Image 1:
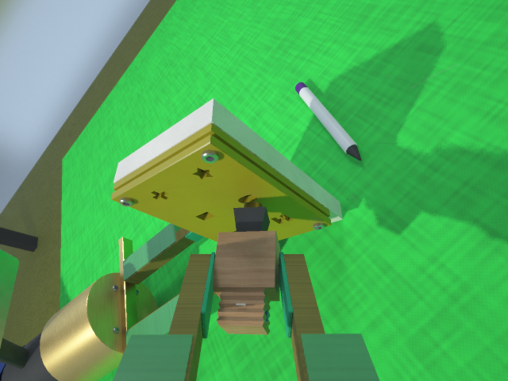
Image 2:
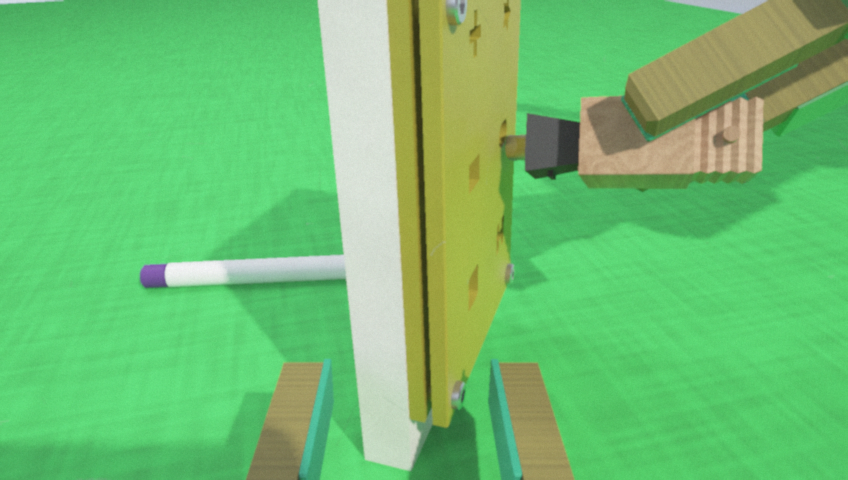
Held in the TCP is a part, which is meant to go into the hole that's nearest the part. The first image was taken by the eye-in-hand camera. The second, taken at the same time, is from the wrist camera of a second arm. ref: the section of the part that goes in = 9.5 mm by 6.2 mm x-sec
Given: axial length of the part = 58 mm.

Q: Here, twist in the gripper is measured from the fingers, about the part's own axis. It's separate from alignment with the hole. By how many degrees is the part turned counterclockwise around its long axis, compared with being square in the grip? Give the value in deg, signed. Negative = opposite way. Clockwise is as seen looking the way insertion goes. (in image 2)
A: +11
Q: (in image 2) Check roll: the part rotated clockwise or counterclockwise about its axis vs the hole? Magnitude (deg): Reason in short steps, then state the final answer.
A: Across its tip, its midline runs from x=508, y=159 to x=509, y=137
Matched to the hole, that would run from x=510, y=158 to x=508, y=137
So it's rolled about 29° clockwise
So: 29 degrees clockwise
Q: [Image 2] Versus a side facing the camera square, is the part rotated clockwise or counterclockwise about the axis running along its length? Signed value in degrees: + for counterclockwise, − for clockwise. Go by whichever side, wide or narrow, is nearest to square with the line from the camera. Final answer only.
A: -11
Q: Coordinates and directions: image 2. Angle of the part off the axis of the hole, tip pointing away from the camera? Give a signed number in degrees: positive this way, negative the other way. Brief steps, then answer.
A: Tip at x=509, y=148
50 mm back along its center line: x=717, y=143
If it were straight, that would be at x=714, y=164
The difference has a component of 0.9 px towards the camera
At about 0.55 px/mm, that's 0.9 / 0.55 = 1.6 mm
Its back end leans asin(1.6 / 50) = 2° that way, so its tip points away from the camera
So: +2
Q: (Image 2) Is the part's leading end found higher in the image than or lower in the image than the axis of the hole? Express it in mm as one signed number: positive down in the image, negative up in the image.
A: +3.7
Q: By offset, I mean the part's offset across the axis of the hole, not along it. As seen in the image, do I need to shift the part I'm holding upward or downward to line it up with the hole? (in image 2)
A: upward
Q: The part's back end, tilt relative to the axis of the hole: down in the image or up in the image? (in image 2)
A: up
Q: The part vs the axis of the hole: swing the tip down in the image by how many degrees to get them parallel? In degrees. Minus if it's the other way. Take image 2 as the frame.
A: -6
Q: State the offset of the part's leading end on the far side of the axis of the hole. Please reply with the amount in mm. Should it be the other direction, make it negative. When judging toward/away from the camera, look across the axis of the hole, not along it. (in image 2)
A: +1.5
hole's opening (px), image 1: x=247, y=199
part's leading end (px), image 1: x=252, y=205
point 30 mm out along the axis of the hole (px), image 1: x=247, y=258
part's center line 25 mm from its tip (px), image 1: x=249, y=251
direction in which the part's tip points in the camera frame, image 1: [0.06, -0.82, 0.58]
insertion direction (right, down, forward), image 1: [-0.01, -0.86, 0.51]
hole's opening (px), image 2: x=503, y=133
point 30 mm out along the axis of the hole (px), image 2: x=622, y=142
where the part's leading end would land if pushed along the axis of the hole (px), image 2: x=502, y=147
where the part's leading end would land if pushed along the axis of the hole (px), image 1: x=252, y=202
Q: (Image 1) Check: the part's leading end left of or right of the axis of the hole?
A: right
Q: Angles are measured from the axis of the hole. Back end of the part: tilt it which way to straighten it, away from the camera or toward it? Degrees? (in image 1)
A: Away from the camera, 5°
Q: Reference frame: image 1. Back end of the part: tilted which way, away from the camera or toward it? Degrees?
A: Toward the camera, 5°
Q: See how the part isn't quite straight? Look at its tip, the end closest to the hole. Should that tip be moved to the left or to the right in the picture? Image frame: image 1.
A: Left
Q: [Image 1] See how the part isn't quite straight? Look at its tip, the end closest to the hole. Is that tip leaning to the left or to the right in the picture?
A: Right
